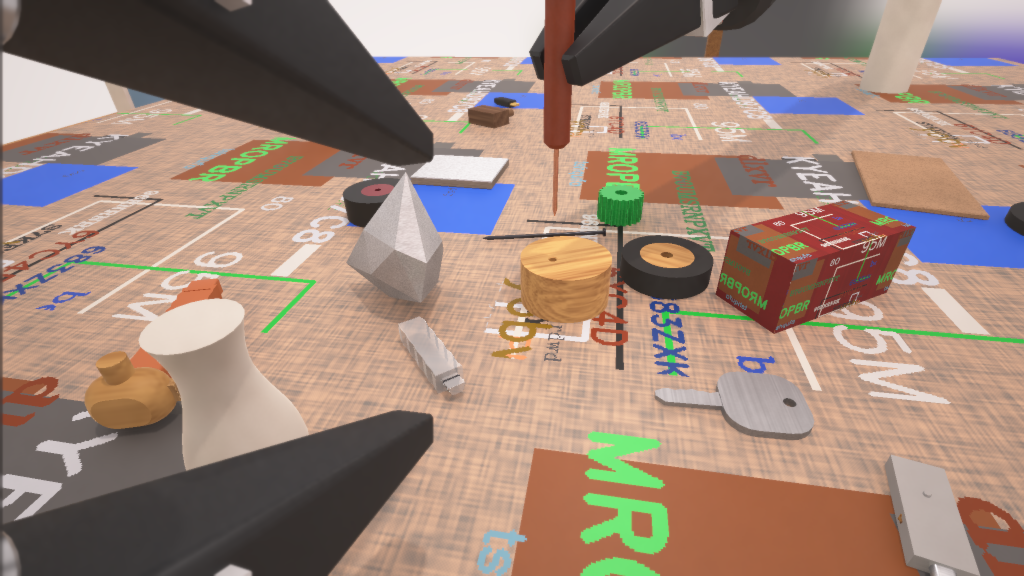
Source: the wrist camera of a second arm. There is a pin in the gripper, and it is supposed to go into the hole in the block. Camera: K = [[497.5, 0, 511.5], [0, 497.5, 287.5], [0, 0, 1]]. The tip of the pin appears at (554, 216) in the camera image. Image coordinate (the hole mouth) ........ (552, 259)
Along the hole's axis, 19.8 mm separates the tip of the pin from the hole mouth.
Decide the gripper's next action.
It's lined up and straight, so slide it straight in.
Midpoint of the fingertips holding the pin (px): (553, 70)
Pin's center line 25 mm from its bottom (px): (556, 154)
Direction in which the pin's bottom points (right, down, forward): [0.02, 0.84, 0.54]
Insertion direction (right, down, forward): [0.02, 0.84, 0.54]
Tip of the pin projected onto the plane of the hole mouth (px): (553, 259)
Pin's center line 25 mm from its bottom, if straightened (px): (556, 154)
